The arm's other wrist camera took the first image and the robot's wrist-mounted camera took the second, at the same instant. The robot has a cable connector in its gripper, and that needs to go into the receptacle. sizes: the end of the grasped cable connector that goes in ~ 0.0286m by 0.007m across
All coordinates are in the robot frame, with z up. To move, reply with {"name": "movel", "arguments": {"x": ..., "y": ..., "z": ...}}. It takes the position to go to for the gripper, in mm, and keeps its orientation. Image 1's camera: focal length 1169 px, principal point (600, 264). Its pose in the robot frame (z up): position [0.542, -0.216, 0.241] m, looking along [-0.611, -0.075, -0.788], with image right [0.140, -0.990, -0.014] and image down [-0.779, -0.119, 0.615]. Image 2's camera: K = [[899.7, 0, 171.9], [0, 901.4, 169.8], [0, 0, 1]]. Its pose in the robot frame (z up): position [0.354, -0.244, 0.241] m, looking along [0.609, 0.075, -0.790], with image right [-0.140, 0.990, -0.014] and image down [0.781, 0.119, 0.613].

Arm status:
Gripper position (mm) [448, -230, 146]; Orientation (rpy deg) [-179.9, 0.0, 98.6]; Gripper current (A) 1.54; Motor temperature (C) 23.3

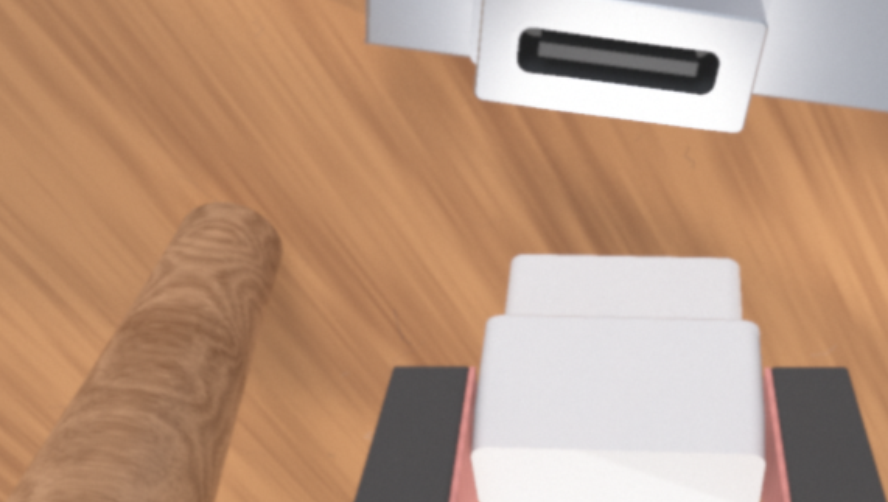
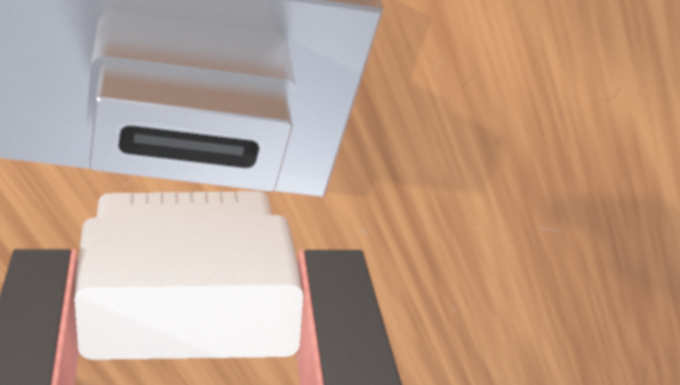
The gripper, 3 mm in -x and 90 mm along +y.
{"name": "movel", "arguments": {"x": 445, "y": -140, "z": 146}}
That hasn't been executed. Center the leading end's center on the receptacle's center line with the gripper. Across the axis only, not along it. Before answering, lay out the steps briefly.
Now at [448, -230, 146]
Move by [12, 3, 0]
x: 448 + 12 = 460
y: -230 + 3 = -227
z: 146 + 0 = 146
Answer: {"name": "movel", "arguments": {"x": 460, "y": -227, "z": 146}}
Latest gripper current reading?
1.54 A
